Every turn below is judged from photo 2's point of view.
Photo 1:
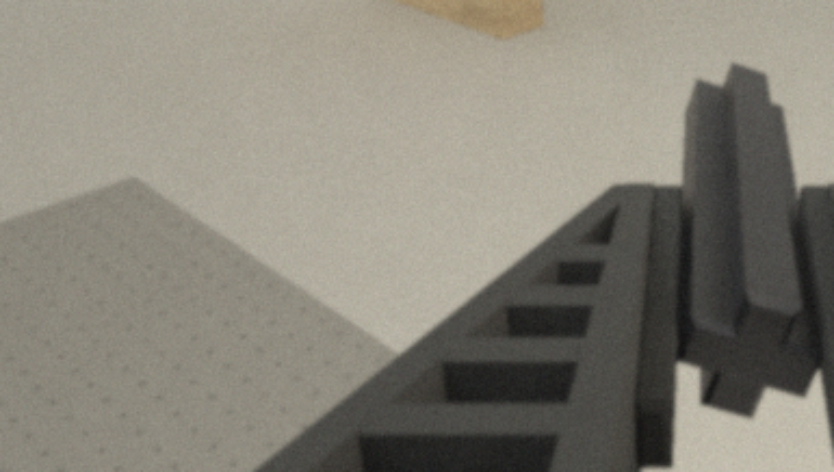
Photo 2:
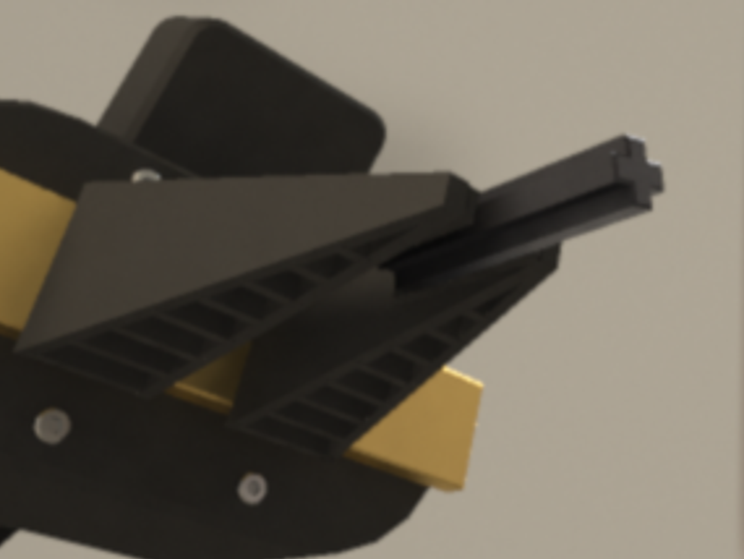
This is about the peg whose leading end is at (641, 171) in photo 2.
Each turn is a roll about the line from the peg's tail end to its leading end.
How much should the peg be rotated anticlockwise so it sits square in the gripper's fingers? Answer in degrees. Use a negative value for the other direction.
-18.9
